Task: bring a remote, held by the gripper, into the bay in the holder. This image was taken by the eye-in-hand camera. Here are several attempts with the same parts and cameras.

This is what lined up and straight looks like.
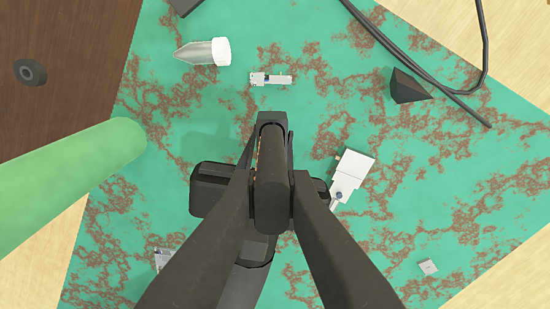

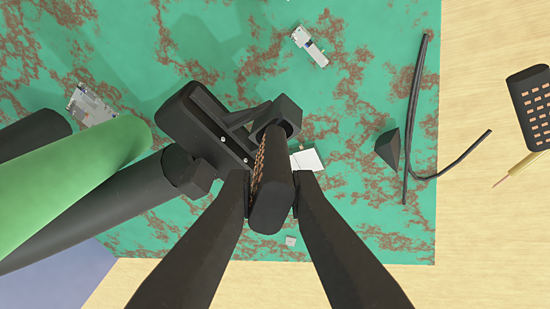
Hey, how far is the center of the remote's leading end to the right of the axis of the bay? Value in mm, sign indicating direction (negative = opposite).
-0.4
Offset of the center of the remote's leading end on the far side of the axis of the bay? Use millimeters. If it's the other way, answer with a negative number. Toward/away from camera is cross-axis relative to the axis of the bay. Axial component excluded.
+4.9
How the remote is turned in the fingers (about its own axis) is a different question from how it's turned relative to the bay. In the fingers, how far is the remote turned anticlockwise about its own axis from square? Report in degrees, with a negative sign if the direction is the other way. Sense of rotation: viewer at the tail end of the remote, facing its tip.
-20
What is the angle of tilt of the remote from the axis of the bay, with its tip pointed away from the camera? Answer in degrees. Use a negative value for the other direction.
+21

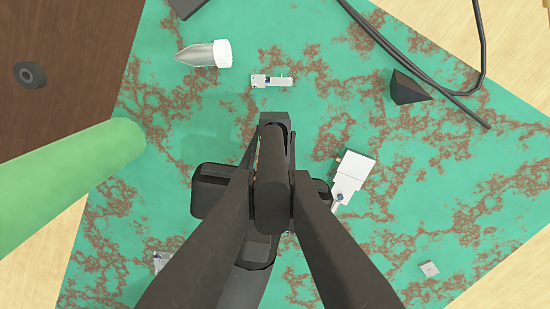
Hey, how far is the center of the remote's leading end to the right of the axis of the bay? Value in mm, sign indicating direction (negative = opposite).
-2.4
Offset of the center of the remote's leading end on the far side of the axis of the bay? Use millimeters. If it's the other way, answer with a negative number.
-0.1
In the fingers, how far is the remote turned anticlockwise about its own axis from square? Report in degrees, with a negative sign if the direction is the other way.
0
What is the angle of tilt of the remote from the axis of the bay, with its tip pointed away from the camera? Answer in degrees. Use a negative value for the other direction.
-1

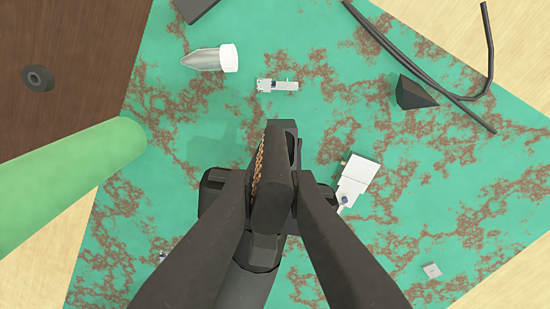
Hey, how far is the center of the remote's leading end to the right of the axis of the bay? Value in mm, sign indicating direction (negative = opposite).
-8.7
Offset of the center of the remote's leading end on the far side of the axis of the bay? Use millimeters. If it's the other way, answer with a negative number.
-8.3
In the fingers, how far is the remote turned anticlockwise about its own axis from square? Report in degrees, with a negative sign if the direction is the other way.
-16
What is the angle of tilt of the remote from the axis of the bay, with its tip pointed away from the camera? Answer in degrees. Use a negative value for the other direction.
0

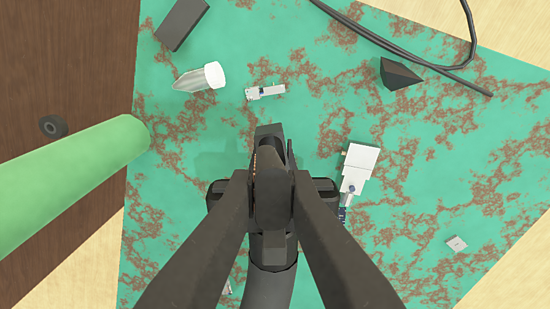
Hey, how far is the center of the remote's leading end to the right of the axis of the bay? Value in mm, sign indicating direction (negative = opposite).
-5.4
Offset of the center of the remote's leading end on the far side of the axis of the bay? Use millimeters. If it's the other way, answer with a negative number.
+3.0
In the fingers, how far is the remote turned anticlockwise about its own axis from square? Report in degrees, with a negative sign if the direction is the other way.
0
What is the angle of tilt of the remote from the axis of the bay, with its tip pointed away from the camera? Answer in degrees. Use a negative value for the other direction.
+14
